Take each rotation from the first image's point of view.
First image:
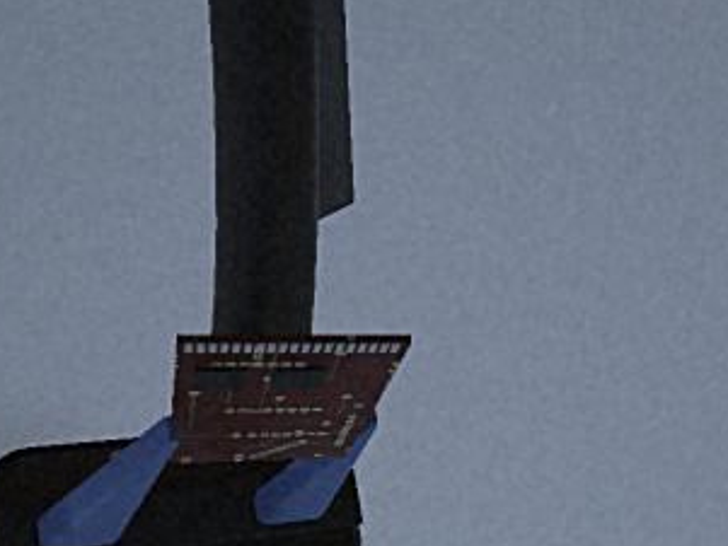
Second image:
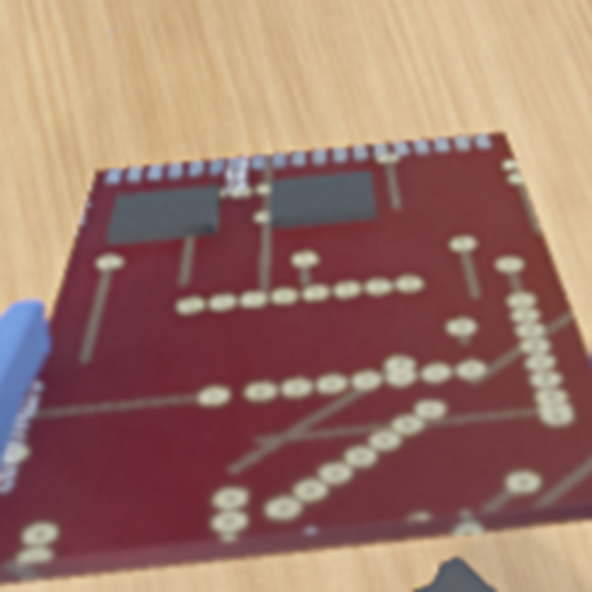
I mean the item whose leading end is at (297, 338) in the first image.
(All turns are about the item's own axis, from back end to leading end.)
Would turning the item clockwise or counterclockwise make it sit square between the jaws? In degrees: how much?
Counterclockwise, 6 degrees

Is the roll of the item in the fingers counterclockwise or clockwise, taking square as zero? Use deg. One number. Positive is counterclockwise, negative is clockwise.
-6
